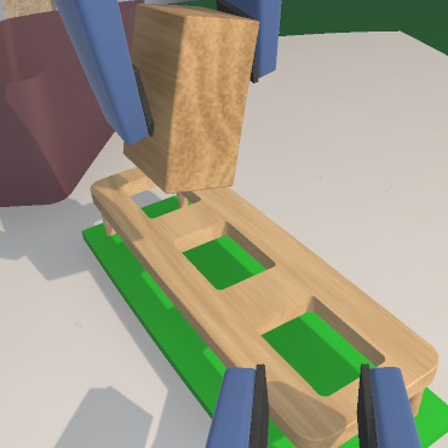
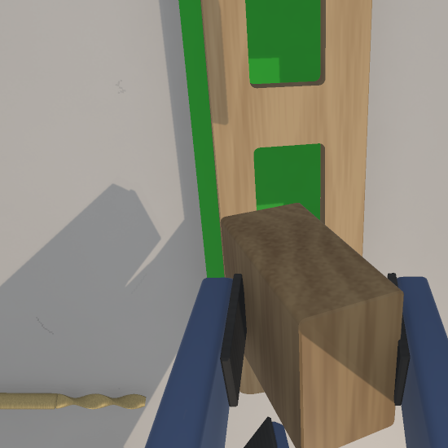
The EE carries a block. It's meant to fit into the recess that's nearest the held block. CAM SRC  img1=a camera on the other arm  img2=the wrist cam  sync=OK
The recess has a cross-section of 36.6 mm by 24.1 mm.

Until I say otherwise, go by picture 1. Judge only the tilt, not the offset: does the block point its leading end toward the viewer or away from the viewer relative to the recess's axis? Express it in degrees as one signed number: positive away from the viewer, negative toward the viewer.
-6

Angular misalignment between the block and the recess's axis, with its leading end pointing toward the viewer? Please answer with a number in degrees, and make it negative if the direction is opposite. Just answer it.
6

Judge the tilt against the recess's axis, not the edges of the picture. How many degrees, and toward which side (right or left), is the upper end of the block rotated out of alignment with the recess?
12° to the right

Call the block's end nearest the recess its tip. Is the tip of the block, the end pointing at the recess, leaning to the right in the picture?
No

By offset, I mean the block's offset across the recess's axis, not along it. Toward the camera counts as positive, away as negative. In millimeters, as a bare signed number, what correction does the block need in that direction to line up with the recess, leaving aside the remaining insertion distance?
-8.8

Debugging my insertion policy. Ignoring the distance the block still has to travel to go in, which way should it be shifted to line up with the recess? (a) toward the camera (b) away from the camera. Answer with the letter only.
b
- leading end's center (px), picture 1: (175, 168)
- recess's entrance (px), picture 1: (222, 252)
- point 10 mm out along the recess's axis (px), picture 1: (219, 229)
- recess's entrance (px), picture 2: (290, 196)
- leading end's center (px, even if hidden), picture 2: (264, 267)
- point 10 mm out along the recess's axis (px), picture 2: (296, 208)
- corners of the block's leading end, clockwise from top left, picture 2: (221, 218), (299, 203), (301, 309), (230, 329)
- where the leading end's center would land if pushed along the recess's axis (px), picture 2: (248, 208)
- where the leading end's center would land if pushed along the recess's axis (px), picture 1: (189, 271)
